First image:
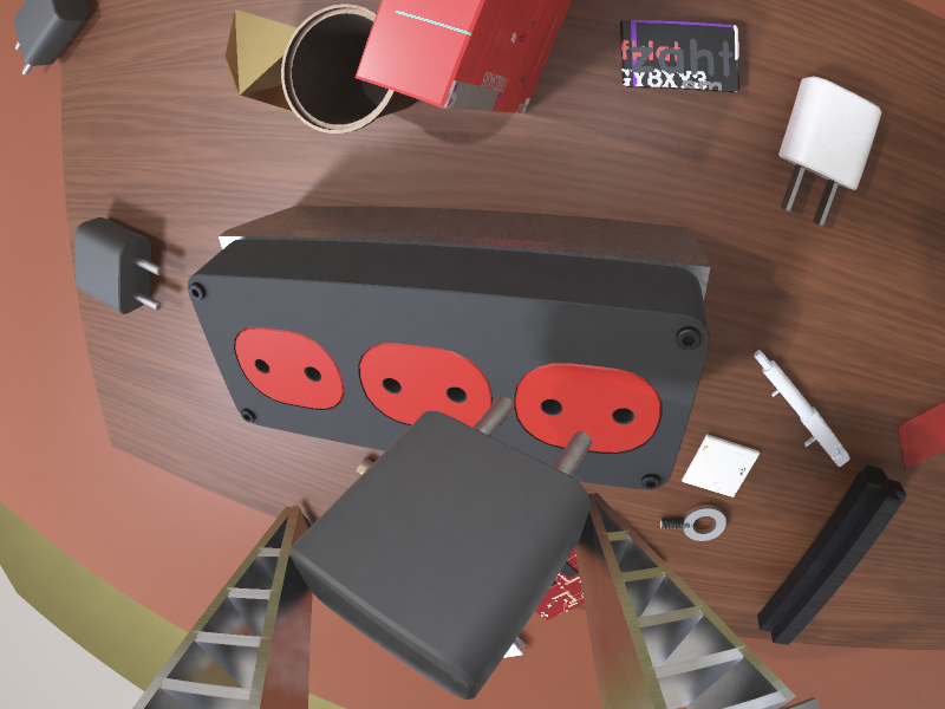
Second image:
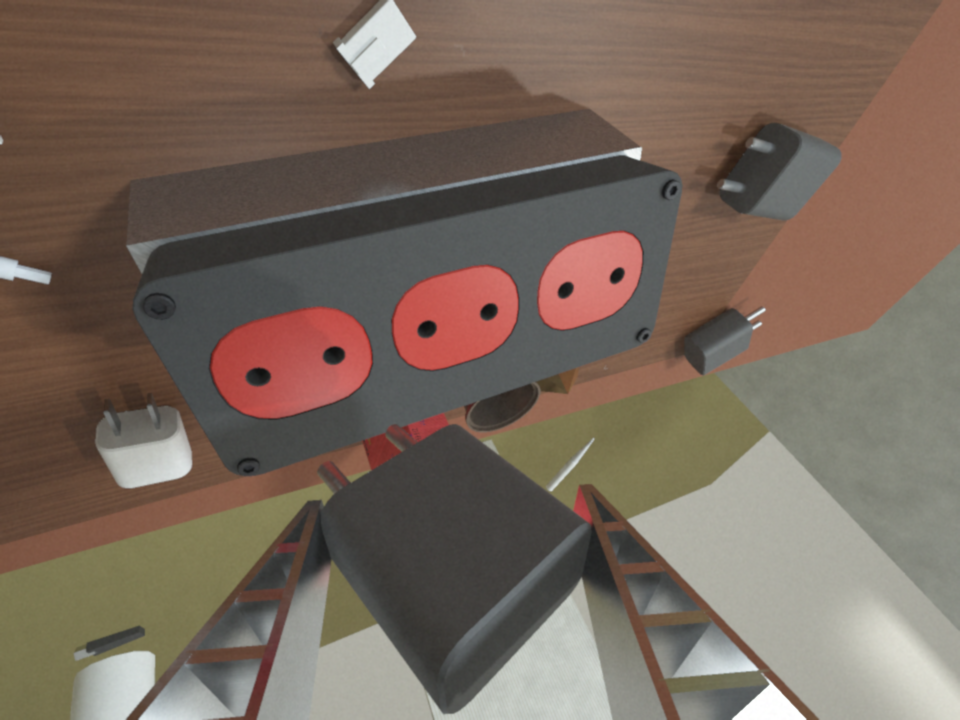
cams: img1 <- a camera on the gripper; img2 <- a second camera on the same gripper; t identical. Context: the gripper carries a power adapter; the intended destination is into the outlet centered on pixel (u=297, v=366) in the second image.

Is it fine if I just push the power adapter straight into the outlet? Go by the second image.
Not yet. Tilt the power adapter's tail end 19° left and 2° to the far side, pivoting on its tip. Twist it 4° counterclockwise, as seen from its tail end. Shift the power adapter 9.7 mm left and 15.0 mm to the near side. Then push it straight in.
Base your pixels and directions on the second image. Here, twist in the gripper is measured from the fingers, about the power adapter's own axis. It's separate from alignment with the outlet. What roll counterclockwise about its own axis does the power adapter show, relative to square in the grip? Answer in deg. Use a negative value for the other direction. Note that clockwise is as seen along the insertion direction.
2
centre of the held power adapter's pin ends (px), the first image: (544, 419)
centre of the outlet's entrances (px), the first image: (587, 411)
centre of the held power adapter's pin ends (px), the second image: (359, 448)
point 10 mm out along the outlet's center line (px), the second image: (301, 388)
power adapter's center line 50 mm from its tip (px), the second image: (499, 589)
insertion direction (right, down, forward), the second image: [-0.40, -0.54, 0.74]
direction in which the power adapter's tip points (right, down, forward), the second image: [-0.68, -0.40, 0.61]
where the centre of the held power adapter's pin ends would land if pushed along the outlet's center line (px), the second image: (345, 400)
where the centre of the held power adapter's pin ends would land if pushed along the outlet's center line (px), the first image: (557, 361)
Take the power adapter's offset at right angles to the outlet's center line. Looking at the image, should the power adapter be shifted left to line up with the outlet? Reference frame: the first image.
No
